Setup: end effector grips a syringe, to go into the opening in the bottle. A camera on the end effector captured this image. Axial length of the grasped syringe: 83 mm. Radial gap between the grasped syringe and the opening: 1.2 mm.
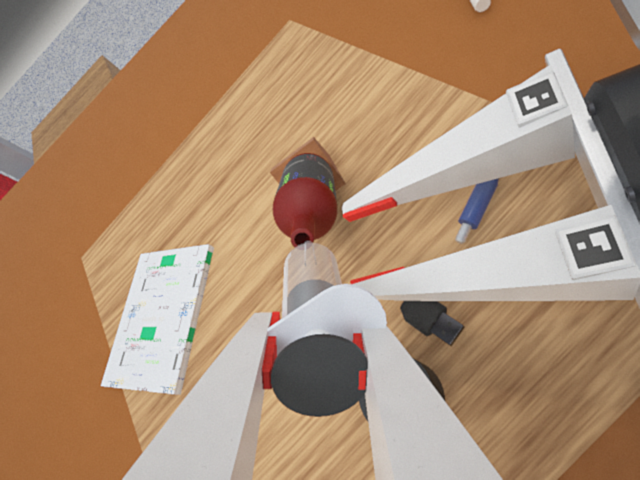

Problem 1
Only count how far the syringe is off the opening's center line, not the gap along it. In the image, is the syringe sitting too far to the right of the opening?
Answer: Yes
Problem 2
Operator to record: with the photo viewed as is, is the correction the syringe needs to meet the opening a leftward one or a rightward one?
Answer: Leftward
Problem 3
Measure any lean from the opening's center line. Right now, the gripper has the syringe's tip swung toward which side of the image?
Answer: Left
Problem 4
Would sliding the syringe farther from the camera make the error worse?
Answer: Yes
